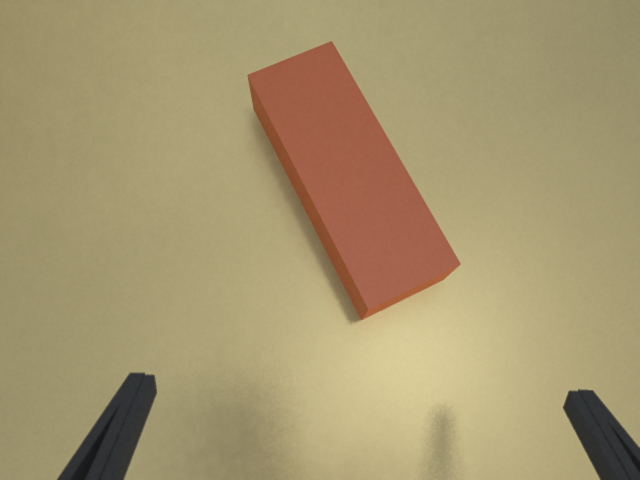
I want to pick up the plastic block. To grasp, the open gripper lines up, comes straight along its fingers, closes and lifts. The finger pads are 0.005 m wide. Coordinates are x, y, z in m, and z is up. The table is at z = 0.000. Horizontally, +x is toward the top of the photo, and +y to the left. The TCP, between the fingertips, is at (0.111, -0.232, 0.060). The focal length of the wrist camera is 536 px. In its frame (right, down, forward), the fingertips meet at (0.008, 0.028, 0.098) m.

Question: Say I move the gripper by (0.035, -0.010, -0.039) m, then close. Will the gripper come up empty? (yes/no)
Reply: yes
